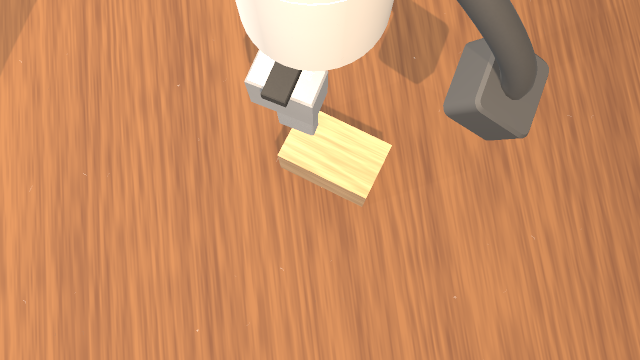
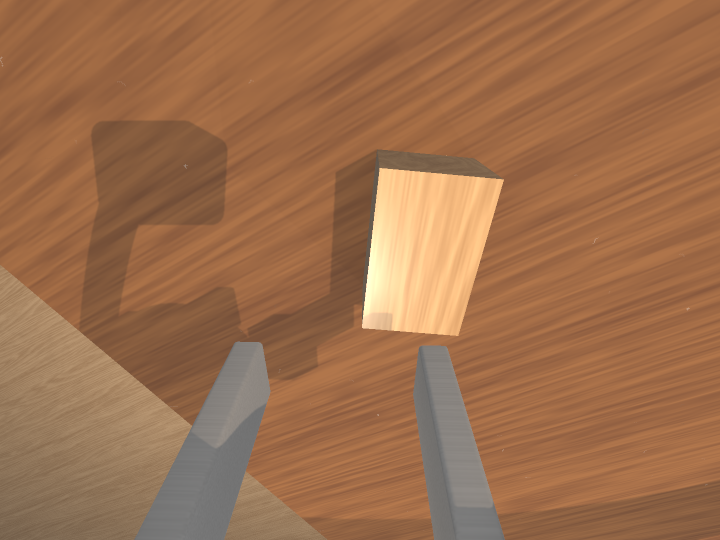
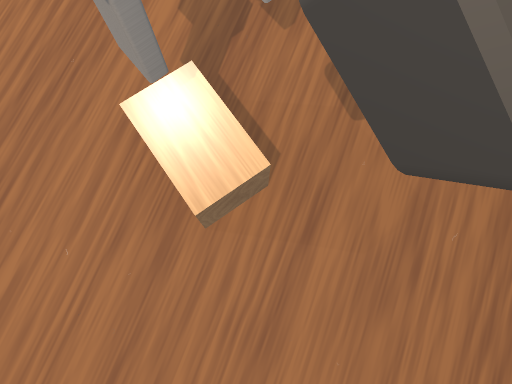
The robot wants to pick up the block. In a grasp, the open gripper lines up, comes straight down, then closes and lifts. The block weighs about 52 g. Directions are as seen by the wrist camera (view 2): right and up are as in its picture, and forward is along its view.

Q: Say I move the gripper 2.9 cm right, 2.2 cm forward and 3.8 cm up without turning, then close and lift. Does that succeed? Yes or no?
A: Yes

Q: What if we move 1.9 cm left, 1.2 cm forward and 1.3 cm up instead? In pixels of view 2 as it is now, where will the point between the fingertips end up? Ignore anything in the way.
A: (290, 325)

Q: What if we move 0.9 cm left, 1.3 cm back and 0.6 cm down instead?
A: (306, 406)

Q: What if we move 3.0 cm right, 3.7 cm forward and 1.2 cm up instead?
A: (416, 317)

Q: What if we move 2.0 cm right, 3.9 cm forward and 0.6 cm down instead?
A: (392, 357)
